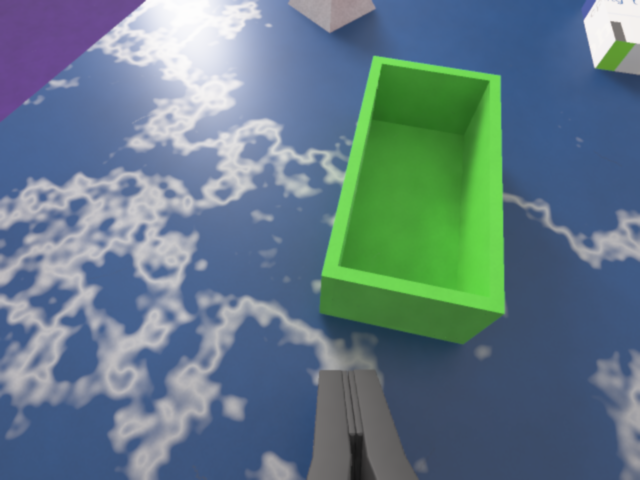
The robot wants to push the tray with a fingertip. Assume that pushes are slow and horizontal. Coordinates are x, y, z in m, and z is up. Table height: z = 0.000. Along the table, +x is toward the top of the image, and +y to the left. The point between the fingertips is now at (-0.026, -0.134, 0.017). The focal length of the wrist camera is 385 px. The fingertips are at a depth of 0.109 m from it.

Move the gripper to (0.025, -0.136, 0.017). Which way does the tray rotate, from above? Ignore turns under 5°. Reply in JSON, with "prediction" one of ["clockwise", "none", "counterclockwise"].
{"prediction": "clockwise"}

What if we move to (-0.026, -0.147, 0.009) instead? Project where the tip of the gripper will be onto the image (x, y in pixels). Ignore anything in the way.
(386, 406)

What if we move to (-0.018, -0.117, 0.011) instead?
(287, 376)

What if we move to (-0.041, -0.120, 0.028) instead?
(292, 460)
